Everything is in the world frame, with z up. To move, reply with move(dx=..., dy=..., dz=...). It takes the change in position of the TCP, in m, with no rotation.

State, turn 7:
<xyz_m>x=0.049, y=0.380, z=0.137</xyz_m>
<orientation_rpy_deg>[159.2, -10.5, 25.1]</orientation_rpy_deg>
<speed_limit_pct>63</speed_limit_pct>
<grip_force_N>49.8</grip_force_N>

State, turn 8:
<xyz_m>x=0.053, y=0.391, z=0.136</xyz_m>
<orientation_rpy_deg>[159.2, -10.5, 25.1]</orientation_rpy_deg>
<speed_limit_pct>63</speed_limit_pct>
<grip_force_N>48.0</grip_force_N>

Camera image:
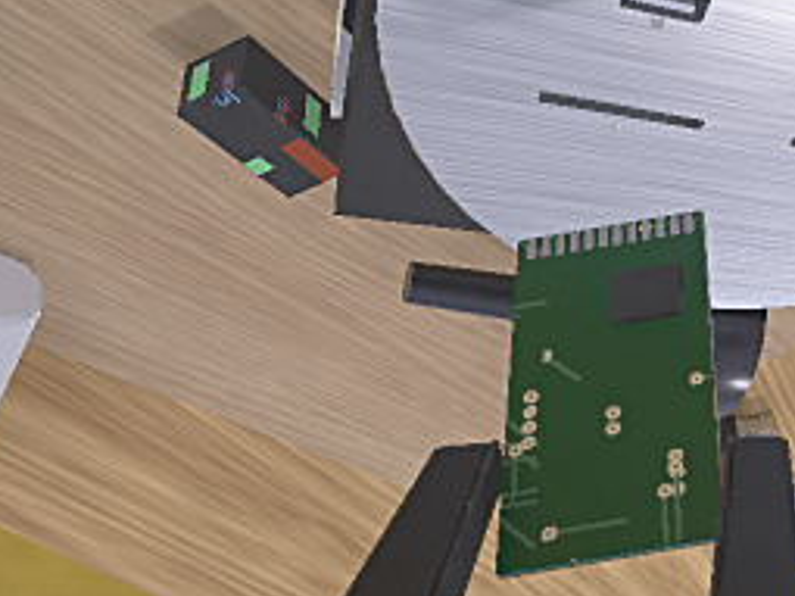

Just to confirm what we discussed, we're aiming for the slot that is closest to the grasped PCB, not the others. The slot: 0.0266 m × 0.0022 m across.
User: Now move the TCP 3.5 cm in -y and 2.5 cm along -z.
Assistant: move(dx=0.000, dy=-0.035, dz=-0.025)
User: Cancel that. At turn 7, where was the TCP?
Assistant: x=0.049, y=0.380, z=0.137
